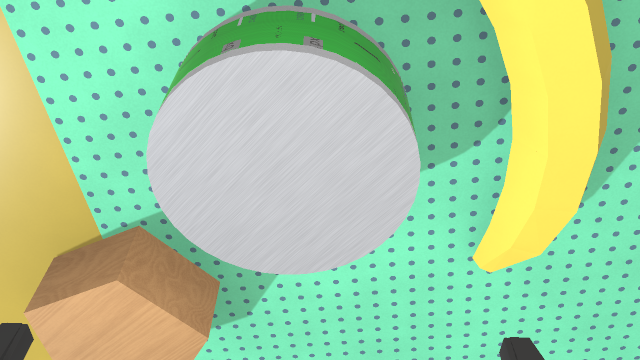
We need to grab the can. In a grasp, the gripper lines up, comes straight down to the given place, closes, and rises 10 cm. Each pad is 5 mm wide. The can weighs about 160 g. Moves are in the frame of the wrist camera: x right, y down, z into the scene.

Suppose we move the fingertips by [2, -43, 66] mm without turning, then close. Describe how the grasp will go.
It's held firmly, and lifts cleanly.

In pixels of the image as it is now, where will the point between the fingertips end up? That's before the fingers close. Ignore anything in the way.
[290, 154]

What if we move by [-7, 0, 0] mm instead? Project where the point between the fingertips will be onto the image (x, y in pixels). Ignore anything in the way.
[235, 337]

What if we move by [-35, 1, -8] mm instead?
[95, 350]

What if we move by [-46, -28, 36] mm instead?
[116, 203]

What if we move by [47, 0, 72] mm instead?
[422, 280]
